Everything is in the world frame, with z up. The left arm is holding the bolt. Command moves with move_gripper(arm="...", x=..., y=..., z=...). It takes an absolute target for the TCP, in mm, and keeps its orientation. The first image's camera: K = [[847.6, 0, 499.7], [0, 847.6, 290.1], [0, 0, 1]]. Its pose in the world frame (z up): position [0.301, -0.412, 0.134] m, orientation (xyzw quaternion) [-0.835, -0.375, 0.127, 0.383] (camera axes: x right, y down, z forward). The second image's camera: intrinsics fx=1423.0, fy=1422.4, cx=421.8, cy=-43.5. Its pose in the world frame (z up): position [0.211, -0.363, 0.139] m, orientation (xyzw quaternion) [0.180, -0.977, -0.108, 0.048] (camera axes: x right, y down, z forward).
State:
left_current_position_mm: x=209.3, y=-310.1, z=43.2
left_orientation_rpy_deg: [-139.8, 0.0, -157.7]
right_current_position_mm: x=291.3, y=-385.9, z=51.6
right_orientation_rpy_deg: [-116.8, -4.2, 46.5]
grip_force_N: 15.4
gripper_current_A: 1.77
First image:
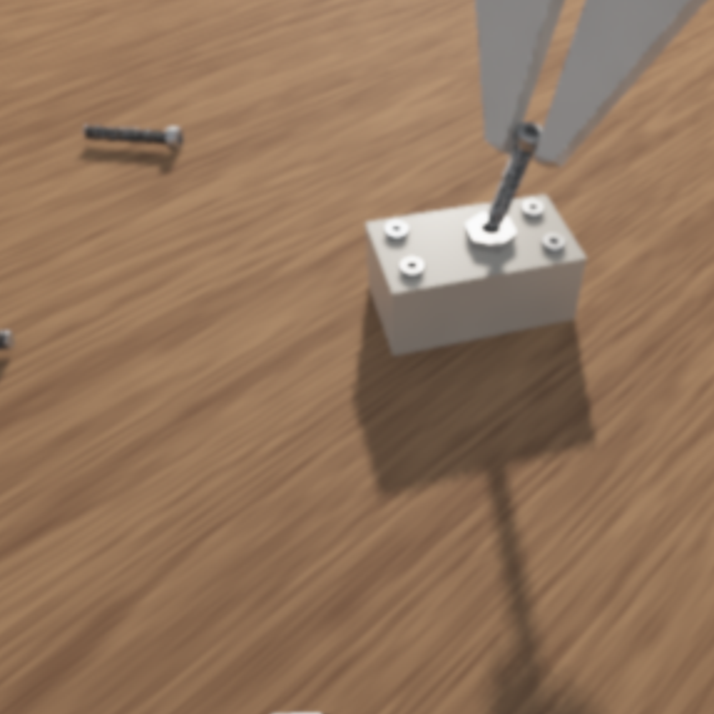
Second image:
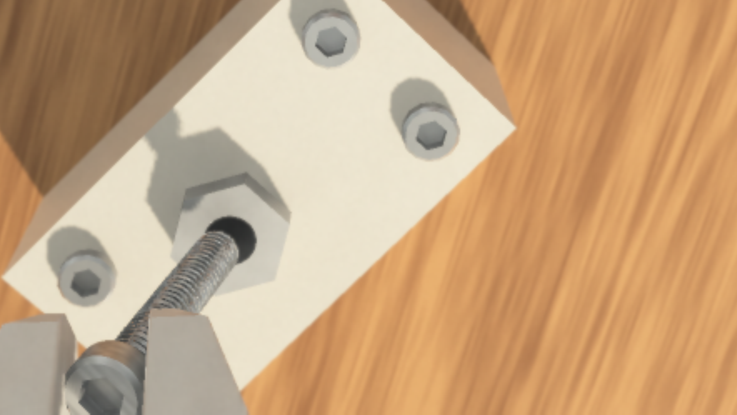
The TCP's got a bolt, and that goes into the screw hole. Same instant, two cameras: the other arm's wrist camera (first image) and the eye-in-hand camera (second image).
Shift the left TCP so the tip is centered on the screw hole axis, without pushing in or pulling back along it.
move_gripper(arm="left", x=208.4, y=-310.2, z=43.2)

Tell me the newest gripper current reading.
1.77 A
